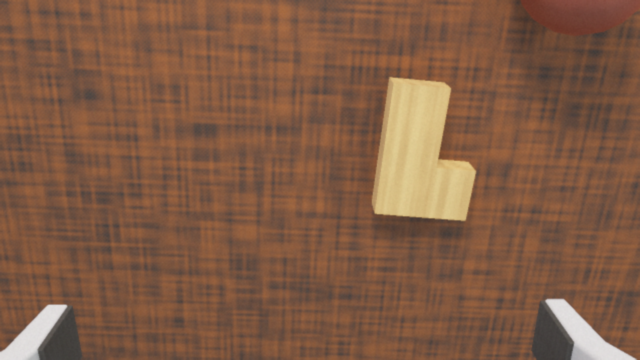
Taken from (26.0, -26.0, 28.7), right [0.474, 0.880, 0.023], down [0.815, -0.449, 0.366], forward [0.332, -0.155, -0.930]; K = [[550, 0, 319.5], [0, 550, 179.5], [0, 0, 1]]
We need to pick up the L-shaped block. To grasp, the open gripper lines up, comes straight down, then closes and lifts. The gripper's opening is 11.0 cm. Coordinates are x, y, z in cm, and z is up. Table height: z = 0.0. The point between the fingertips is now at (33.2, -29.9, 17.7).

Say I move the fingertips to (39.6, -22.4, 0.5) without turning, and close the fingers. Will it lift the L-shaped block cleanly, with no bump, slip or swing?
No

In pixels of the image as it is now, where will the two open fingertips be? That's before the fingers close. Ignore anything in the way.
(383, 165) and (582, 164)

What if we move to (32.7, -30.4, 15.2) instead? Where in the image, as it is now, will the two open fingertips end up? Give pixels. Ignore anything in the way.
(89, 267) and (479, 263)

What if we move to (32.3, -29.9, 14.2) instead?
(105, 233) and (478, 230)
